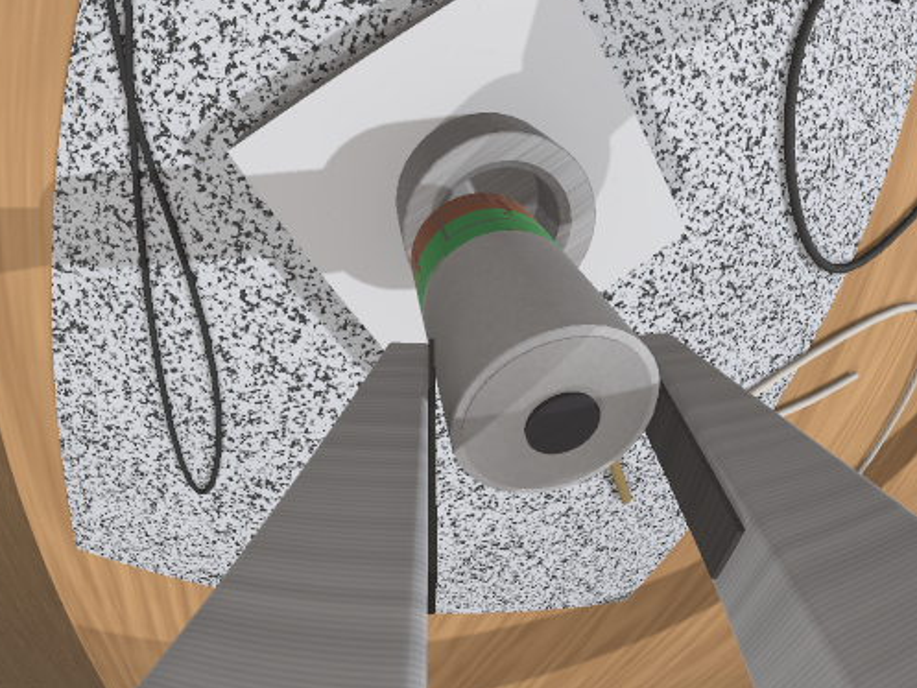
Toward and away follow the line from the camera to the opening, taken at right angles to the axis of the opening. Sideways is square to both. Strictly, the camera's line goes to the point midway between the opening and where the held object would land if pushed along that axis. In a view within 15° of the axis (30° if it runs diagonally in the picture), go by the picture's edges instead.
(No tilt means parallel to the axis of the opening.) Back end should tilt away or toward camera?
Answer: away

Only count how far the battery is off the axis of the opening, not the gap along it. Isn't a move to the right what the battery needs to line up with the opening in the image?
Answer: Yes

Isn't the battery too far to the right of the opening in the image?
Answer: No

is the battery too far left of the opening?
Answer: yes
